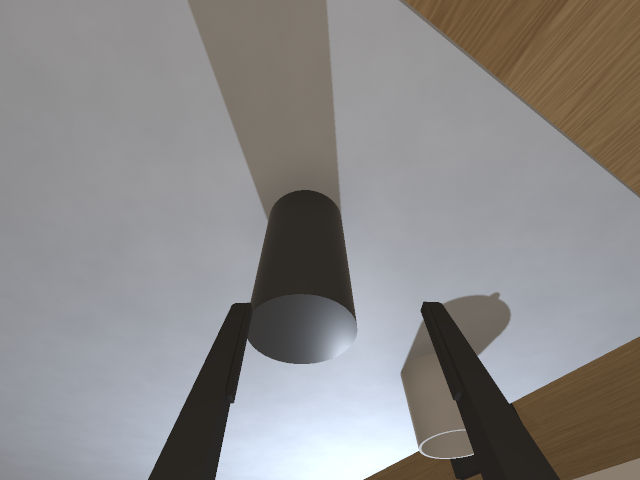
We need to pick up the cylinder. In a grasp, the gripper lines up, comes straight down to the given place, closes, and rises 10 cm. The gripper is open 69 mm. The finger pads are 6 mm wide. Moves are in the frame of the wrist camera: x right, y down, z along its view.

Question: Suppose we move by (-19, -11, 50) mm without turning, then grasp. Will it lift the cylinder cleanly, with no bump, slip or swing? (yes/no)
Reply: no
